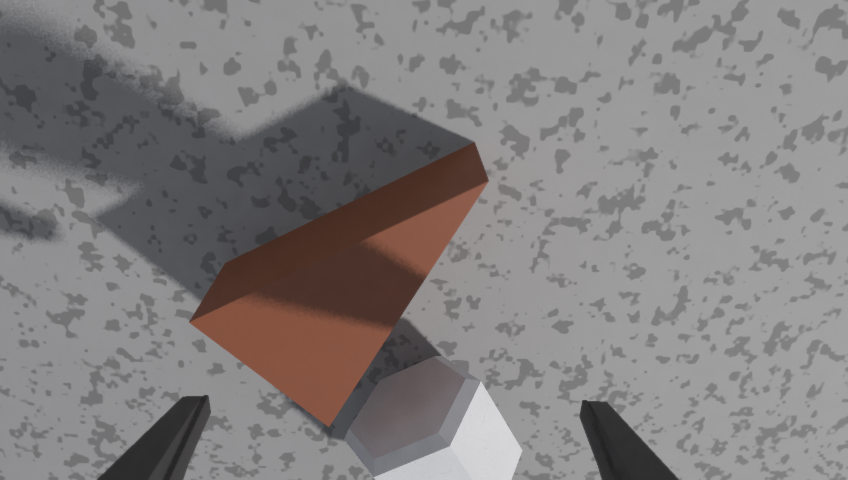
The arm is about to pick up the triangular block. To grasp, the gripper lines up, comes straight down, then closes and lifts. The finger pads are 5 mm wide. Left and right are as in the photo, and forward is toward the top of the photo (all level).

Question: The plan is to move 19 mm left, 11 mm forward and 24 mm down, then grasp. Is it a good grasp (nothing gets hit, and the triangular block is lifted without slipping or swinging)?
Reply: Yes

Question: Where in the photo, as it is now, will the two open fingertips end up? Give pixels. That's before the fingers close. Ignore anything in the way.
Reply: [158, 307] and [490, 313]

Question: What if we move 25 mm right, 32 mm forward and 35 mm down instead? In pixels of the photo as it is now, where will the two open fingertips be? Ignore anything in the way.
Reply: [326, 216] and [651, 224]

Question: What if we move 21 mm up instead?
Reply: [178, 473] and [607, 477]
